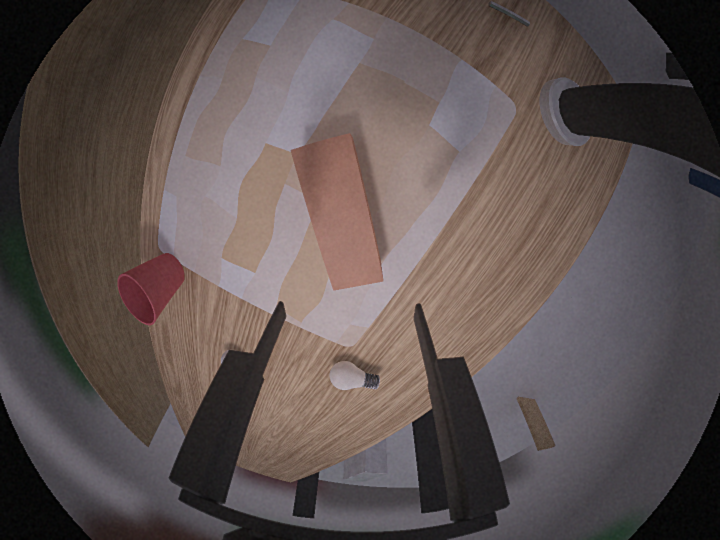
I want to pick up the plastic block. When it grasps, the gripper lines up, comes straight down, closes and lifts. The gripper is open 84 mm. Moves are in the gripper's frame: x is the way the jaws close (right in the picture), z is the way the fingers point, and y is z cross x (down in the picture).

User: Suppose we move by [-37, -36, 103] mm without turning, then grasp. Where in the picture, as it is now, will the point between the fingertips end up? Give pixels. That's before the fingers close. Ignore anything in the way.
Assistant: [316, 214]

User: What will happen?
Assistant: A finger hits the plastic block on the way in.

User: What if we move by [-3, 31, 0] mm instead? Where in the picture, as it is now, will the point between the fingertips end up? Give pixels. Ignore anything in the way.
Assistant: [345, 344]

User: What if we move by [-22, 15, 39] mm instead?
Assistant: [325, 295]
